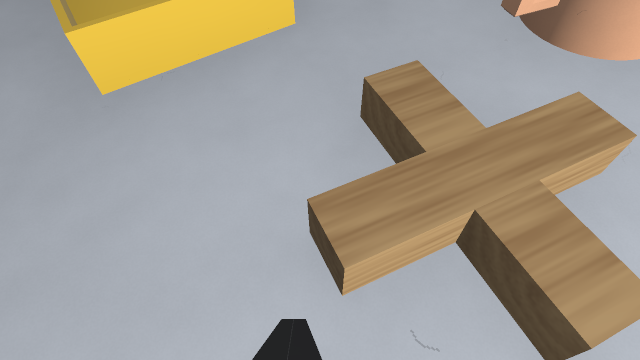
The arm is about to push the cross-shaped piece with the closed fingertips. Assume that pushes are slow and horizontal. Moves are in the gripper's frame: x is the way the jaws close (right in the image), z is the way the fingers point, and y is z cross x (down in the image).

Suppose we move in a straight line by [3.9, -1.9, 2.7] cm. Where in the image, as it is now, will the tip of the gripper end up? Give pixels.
[409, 234]

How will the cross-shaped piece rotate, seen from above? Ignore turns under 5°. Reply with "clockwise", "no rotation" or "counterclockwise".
no rotation

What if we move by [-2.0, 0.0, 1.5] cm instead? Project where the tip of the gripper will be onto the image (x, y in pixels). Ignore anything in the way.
[240, 298]

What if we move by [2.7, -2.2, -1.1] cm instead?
[393, 290]
